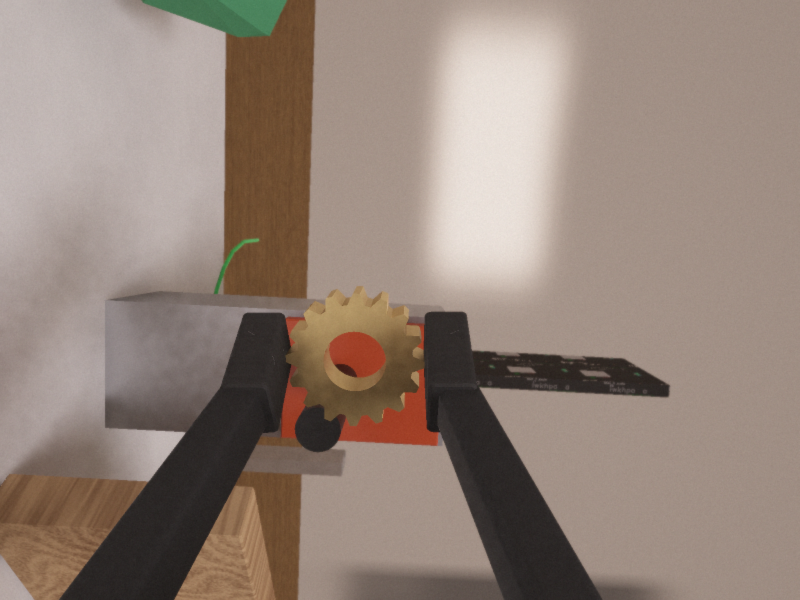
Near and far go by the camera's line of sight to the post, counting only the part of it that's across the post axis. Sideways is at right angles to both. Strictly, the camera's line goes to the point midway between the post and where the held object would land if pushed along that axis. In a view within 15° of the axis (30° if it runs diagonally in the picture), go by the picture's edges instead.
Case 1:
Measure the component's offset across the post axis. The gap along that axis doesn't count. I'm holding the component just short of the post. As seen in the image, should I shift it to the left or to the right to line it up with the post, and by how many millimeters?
To the left, 1 mm

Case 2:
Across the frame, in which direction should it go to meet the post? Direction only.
left

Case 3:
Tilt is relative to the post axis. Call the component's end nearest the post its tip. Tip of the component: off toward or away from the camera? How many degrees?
Toward, 7.2°

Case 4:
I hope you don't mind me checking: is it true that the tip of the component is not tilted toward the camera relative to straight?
No

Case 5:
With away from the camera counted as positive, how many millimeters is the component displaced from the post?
-28 mm

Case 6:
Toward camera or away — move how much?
28 mm away from the camera.
